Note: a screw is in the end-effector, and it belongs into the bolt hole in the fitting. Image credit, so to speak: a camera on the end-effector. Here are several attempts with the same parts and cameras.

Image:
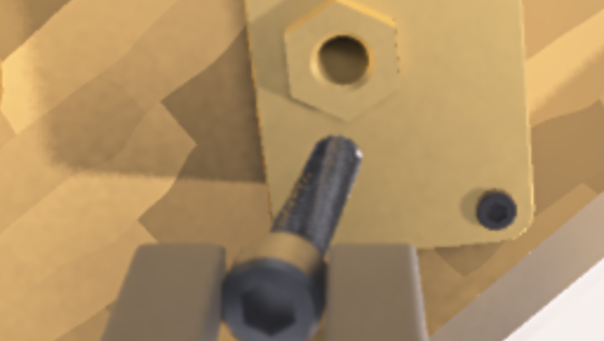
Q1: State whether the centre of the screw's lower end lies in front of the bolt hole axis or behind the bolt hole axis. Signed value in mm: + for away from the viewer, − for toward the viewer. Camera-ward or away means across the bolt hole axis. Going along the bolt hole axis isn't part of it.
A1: +4
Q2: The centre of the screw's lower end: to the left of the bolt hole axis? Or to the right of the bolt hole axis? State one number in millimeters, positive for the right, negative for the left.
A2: 0

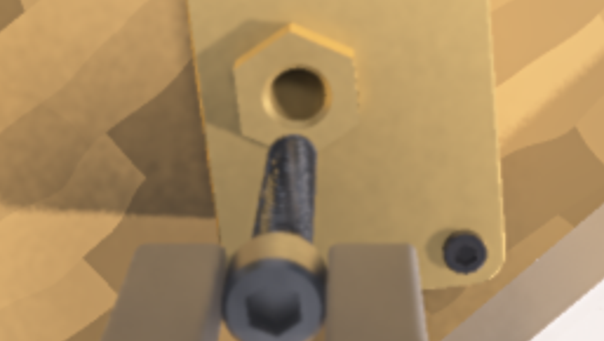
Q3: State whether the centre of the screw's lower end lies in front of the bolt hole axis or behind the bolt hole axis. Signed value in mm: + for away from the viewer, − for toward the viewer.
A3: +4
